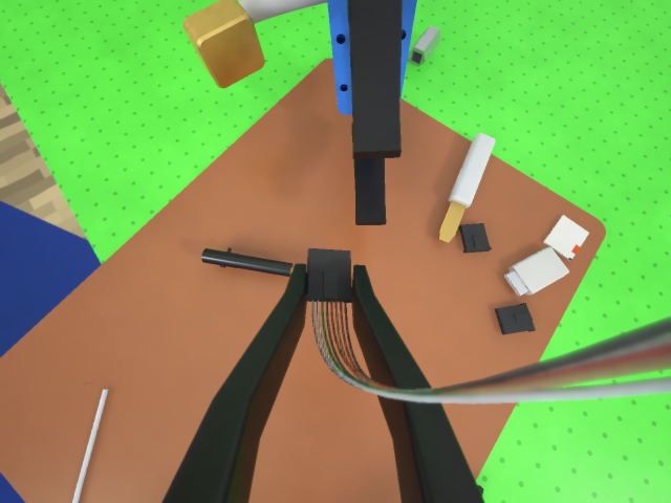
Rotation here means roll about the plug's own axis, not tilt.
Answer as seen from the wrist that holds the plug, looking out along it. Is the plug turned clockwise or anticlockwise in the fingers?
clockwise
